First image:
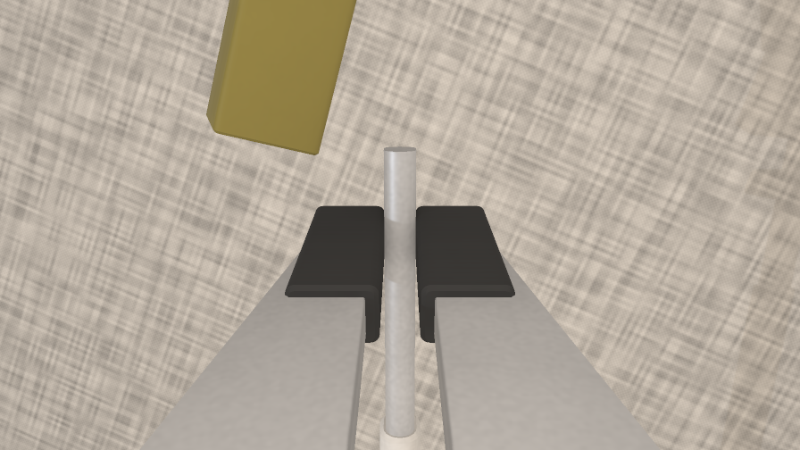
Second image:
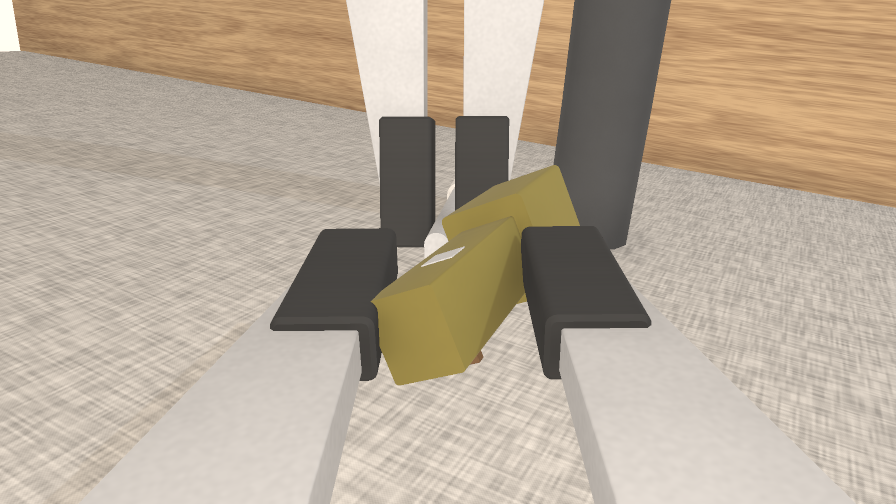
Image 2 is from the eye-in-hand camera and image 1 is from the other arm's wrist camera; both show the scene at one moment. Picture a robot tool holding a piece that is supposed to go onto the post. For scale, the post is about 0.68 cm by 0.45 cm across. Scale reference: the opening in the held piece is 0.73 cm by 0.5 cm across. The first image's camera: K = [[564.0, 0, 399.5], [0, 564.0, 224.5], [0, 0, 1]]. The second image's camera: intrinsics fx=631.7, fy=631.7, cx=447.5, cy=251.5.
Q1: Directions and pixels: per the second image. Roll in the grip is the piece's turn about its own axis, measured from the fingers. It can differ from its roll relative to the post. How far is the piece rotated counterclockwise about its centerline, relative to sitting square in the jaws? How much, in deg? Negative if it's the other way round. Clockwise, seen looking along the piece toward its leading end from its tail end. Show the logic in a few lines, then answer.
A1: Across its leading end, its midline runs from (523,175) to (553,256)
Square in the fingers, that would run from (539,172) to (537,257)
So it's rolled about 22° counterclockwise
=> 22

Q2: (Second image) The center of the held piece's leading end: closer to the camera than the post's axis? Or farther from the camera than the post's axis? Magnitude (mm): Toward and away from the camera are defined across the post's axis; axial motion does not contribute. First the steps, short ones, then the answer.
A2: The second image: leading end at (538,216), post at (436,251)
The first image: leading end at (259,135), post at (400,149)
Let g be the gap along the axis, d the offset away from the second image's camera, and s the offset to the right in the second image
s ≈ 15.9 mm
In the second image it looks -12.4 mm out along the axis: 0.31 g + 0.93 d - 0.22 s = -12.4
In the first image it looks 1.7 mm out along the axis: 0.99 g + 0.1 d + 0.02 s = 1.7
Solving: g = 2.4 mm, d = -10.4 mm
=> 10.4 mm closer

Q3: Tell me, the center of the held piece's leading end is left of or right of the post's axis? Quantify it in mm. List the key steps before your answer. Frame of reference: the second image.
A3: Leading end at (538,216), post at (436,251)
Gap along the axis ≈ 2.5 mm
Pushed straight on, it lands at (538,212)
Its miss has a component of 91.2 px right
Scale that way ≈ 5.73 px/mm
Offset = 91.2 / 5.73 = 15.9 mm
=> 15.9 mm right

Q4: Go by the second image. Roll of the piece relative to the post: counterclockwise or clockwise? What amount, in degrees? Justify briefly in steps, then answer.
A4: Across its leading end, its midline runs from (523,175) to (553,256)
Matched to the post, that would run from (539,172) to (537,257)
So it's rolled about 22° counterclockwise
=> 22° counterclockwise

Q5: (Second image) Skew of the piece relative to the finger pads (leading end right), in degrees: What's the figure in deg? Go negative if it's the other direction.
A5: 21

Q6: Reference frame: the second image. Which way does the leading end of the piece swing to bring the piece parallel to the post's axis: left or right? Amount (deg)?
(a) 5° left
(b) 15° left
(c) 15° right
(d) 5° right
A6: b

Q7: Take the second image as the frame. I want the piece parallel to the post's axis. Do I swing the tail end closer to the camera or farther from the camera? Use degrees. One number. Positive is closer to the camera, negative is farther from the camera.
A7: 4

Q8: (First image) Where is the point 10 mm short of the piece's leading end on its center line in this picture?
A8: (277,55)

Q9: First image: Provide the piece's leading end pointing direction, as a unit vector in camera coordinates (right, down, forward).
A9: [-0.27, 0.94, 0.21]

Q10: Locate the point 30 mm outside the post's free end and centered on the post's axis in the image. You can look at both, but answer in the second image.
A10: (407,315)

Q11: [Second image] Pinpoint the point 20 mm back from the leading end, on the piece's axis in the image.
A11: (502,250)

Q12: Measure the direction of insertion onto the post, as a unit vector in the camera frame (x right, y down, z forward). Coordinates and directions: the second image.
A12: [0.11, -0.29, 0.95]

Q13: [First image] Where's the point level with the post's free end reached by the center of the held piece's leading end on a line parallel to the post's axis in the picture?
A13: (260,155)

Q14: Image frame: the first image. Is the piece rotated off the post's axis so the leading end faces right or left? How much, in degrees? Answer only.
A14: 16° left

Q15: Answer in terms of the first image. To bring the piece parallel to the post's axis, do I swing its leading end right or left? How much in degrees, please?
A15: 16° right
